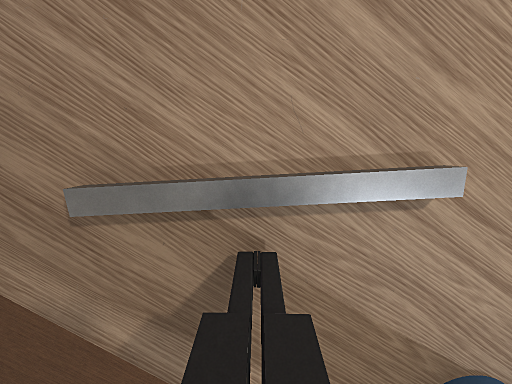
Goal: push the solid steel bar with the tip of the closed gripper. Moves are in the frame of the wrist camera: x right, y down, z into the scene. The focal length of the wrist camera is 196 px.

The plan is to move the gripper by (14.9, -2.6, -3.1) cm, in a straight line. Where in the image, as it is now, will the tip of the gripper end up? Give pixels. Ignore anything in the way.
(500, 232)

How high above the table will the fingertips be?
3.1 cm

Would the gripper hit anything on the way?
No.

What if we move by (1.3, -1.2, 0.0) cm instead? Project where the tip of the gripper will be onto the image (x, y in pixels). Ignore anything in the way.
(274, 242)
